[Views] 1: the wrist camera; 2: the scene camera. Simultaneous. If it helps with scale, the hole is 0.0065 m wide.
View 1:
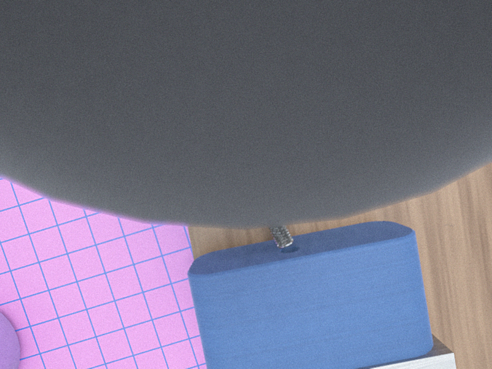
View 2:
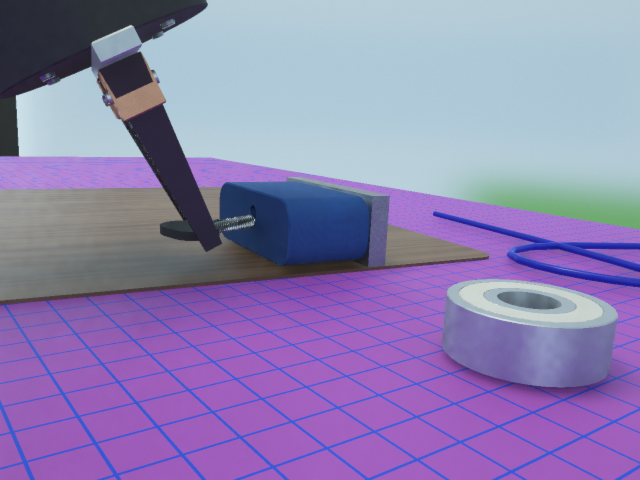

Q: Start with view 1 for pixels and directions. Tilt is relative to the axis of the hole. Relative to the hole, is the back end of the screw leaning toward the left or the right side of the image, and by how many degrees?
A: Toward the left side, 17 degrees
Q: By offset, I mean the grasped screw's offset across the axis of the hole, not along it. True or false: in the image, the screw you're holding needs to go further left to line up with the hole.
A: False
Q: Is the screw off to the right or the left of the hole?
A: It's off to the left.
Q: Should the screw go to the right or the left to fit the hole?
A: It should go to the right.
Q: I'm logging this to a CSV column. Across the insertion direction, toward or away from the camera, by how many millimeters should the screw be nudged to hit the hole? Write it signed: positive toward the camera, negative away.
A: 4
